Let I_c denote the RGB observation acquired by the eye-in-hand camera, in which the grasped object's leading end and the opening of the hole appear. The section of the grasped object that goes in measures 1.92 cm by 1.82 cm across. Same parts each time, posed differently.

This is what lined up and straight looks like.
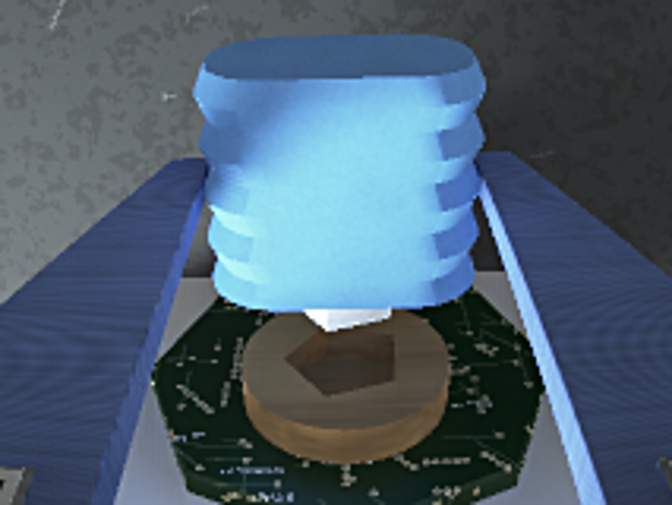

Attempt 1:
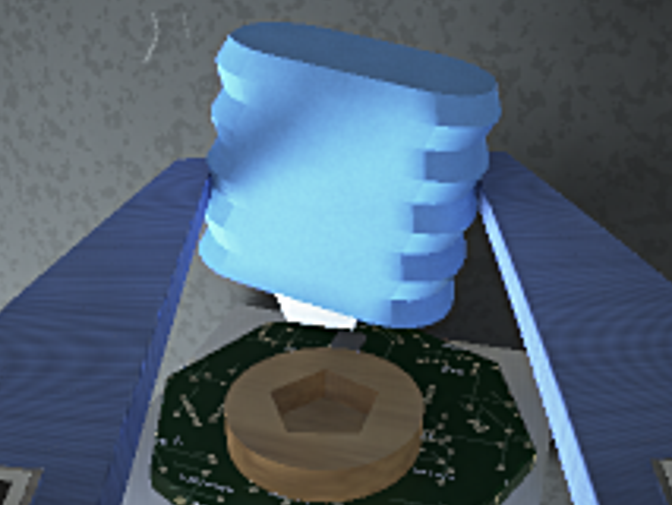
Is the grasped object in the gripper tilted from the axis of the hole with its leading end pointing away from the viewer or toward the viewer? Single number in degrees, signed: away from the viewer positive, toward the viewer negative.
2.7
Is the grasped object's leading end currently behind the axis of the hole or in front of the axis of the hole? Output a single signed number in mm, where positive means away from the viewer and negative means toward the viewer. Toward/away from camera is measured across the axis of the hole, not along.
-2.6
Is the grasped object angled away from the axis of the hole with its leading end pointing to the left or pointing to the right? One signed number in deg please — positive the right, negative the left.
-8.8
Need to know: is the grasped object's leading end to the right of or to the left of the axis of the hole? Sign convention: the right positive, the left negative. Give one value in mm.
-0.5
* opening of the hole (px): (324, 402)

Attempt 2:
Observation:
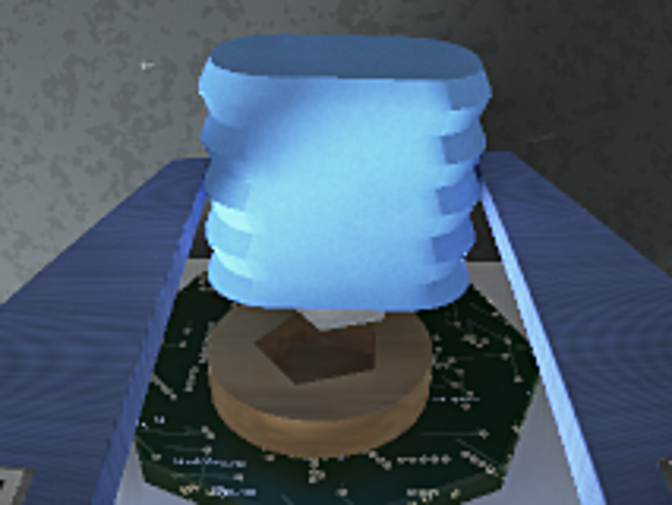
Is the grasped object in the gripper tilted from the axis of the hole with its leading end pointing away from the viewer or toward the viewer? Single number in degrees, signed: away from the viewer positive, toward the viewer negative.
0.0
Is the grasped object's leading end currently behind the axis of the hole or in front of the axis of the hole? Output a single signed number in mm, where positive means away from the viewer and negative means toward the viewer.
7.1
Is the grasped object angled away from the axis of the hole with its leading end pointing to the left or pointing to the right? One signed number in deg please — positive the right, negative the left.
-1.7
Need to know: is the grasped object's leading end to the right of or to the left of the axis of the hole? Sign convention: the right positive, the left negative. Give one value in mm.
3.3
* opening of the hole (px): (319, 344)

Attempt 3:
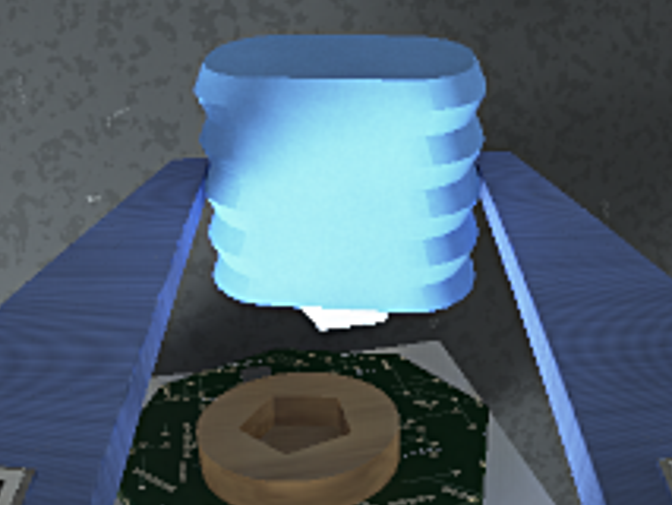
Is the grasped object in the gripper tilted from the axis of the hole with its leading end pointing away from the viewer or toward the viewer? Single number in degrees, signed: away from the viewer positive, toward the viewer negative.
10.4
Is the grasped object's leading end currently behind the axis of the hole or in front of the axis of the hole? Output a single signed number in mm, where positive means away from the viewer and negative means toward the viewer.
-1.4
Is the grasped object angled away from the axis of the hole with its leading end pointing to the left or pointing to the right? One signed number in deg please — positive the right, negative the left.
-1.3
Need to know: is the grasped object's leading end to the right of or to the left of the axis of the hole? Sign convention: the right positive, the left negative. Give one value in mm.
10.5
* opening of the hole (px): (297, 421)

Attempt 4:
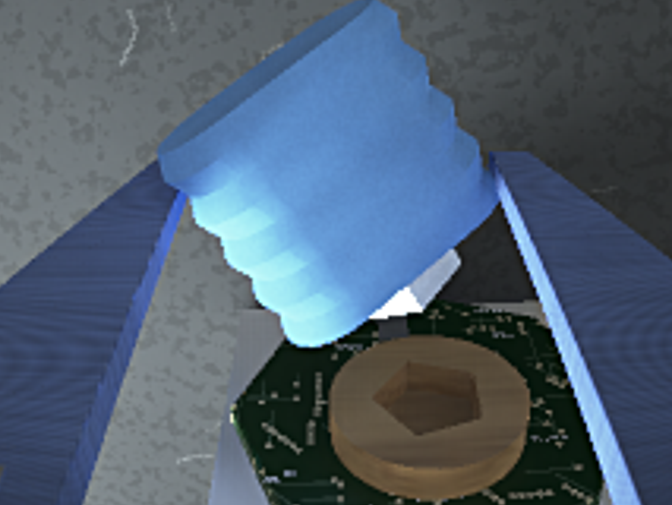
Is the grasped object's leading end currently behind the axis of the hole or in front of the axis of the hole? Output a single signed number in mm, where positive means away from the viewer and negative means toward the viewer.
-0.8
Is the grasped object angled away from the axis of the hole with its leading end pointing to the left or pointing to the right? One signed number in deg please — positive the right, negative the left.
32.3
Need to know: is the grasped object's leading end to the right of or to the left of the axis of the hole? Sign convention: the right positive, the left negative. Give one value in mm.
-4.4
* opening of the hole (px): (430, 396)

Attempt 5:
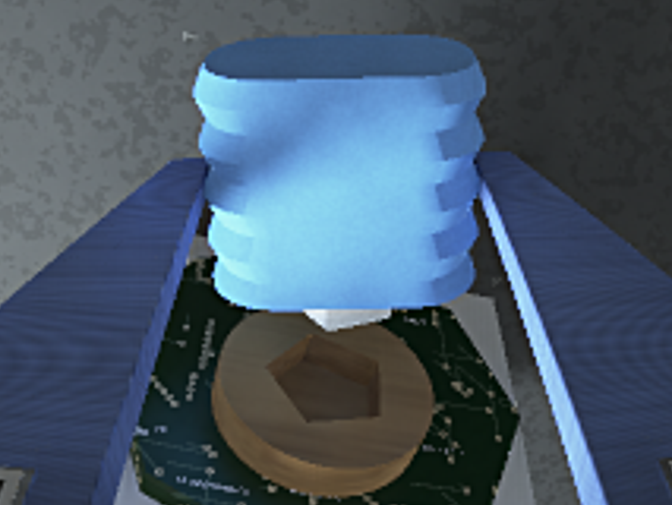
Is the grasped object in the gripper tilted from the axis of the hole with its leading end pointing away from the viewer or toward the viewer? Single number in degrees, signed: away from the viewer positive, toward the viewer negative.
-2.7
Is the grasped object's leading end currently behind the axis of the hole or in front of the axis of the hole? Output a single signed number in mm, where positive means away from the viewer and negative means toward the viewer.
10.1
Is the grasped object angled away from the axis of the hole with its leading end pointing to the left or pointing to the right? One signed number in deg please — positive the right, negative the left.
17.0
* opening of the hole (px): (329, 378)

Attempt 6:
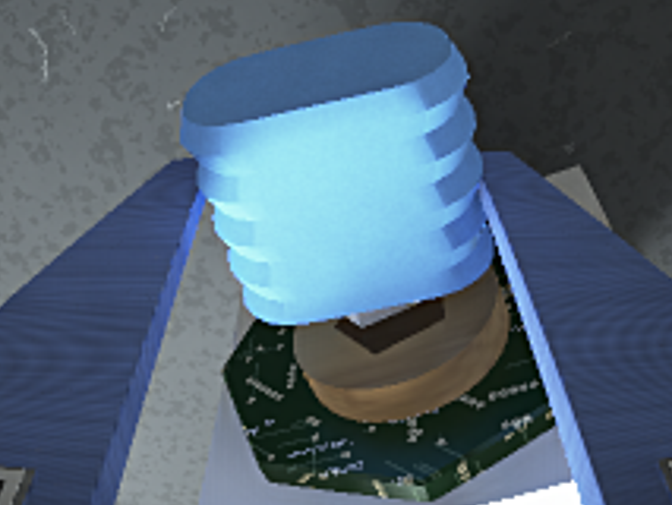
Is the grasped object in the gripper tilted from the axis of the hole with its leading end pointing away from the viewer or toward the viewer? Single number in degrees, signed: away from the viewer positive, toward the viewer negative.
6.7
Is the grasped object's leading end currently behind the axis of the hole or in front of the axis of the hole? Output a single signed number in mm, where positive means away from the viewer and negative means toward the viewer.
3.4
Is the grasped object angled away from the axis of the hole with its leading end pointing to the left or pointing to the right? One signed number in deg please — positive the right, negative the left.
-7.2
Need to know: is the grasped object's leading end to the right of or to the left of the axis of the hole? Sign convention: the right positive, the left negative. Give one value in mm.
-1.7
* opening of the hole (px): (392, 309)

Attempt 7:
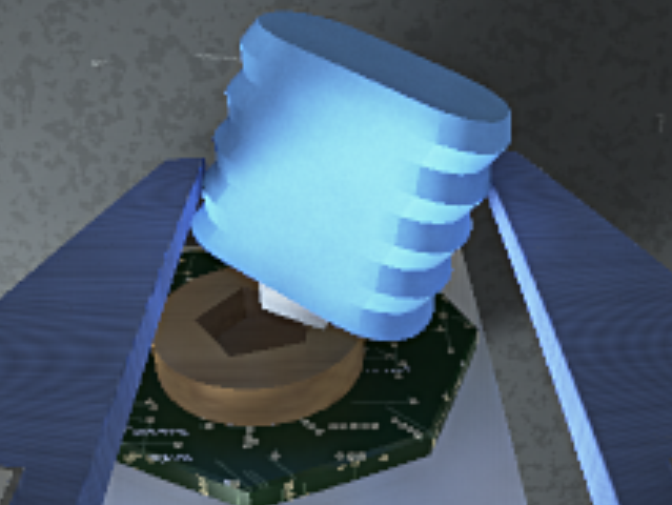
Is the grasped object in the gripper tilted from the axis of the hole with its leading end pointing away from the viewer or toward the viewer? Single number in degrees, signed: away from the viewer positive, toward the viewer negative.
2.2
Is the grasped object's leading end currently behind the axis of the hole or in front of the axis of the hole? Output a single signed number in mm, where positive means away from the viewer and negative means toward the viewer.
-1.5
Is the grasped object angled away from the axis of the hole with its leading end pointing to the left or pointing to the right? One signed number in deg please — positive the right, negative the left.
-18.9
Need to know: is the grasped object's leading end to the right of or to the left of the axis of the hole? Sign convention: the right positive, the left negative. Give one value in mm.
8.4
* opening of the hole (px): (256, 319)
